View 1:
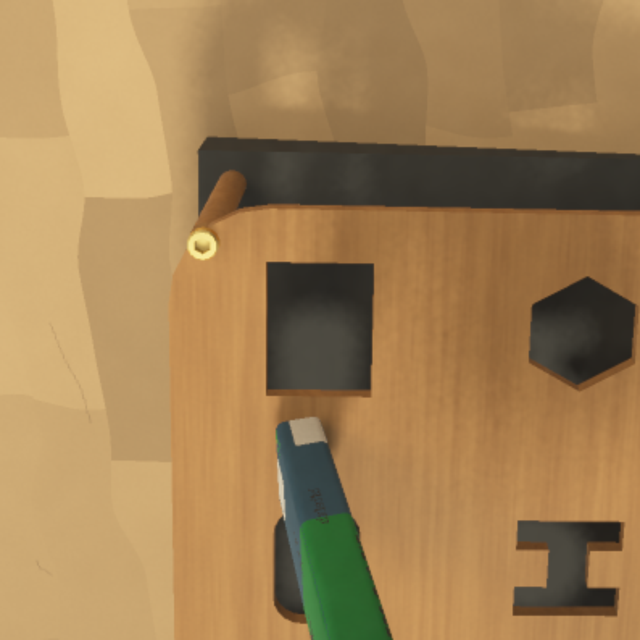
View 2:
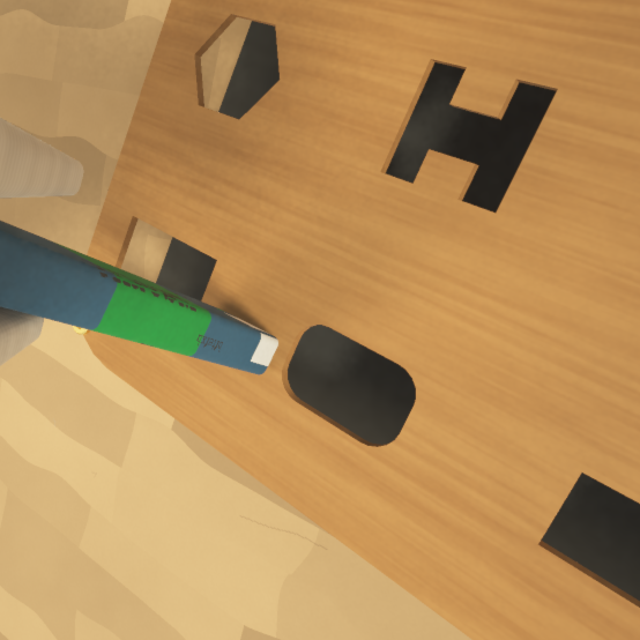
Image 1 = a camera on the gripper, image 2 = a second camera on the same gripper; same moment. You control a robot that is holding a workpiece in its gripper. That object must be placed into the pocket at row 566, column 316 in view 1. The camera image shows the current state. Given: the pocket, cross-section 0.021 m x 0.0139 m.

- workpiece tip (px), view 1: (300, 460)
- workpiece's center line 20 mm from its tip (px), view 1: (323, 543)
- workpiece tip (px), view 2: (237, 340)
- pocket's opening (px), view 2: (344, 383)
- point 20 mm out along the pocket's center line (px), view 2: (283, 400)
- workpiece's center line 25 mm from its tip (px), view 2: (163, 315)
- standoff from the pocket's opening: 1.0 mm
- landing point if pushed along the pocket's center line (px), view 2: (240, 340)
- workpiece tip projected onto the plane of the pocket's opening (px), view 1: (300, 456)

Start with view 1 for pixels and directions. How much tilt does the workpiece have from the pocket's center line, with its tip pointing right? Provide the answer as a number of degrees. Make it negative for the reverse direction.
-13

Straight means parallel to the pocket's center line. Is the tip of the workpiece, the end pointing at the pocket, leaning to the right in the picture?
No

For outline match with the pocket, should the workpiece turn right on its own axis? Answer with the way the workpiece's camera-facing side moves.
yes

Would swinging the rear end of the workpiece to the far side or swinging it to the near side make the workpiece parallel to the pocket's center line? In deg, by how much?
2° to the far side

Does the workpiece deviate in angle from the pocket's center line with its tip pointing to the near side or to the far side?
far side

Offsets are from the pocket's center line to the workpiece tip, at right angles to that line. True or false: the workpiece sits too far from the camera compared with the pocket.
False

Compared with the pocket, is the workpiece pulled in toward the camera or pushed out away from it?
Pulled in

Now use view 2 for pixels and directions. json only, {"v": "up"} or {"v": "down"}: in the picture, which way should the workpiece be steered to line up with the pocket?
{"v": "down"}
